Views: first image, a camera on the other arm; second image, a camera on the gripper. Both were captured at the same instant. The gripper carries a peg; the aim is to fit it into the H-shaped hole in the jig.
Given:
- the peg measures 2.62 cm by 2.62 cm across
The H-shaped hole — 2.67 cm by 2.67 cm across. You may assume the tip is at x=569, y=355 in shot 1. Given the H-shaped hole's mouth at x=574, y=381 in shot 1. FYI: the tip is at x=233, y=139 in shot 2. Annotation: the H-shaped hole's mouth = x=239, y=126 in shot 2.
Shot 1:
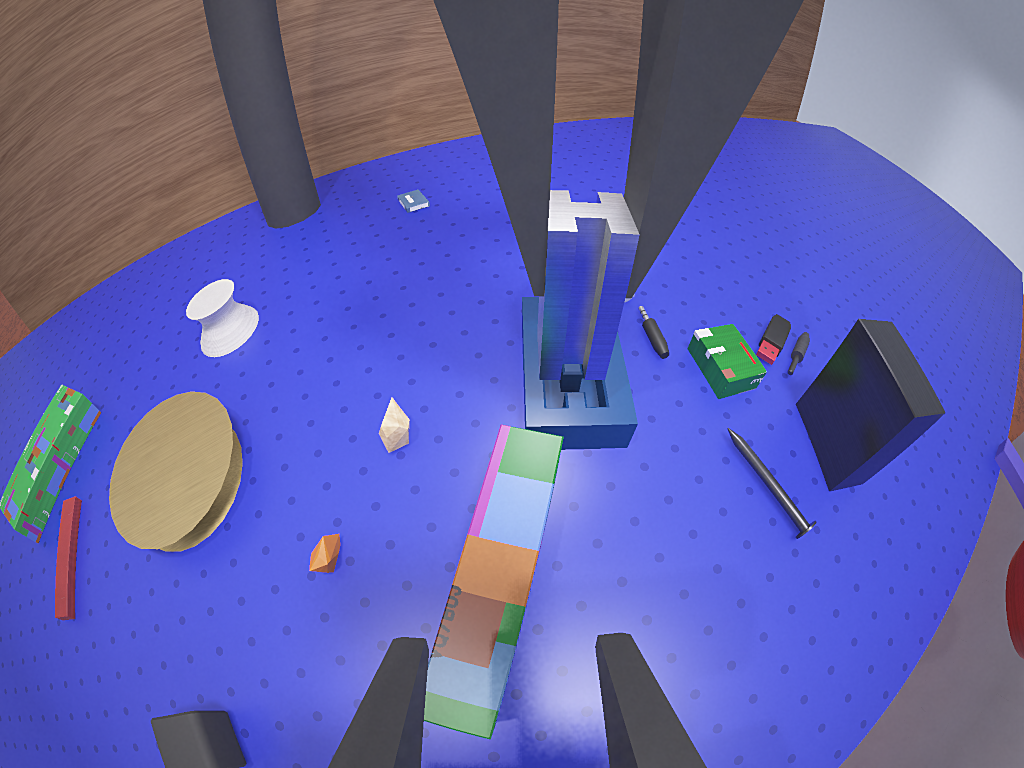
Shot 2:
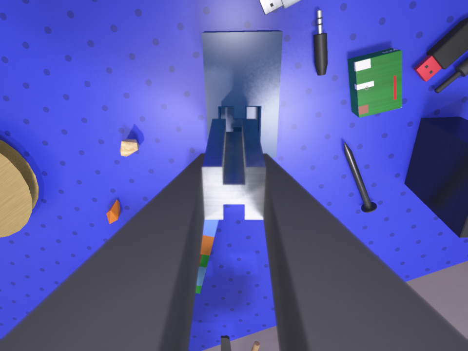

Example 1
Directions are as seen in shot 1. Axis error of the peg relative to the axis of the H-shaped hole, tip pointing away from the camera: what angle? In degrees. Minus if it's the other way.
0

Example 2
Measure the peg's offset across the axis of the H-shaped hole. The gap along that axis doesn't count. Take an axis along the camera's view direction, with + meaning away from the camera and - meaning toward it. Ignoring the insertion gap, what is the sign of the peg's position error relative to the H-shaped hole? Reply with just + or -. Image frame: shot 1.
-
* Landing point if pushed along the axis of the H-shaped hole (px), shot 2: x=233, y=128
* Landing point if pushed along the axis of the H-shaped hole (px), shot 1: x=565, y=384

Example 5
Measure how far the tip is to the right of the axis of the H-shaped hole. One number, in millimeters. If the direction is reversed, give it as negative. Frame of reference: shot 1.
-4

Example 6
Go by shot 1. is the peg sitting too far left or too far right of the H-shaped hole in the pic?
too far left
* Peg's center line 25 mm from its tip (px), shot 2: x=233, y=155
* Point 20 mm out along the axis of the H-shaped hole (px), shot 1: x=579, y=352
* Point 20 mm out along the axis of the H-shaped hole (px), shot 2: x=240, y=137
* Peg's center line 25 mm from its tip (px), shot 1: x=576, y=310
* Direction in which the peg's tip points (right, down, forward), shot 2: [0.00, -0.46, 0.89]
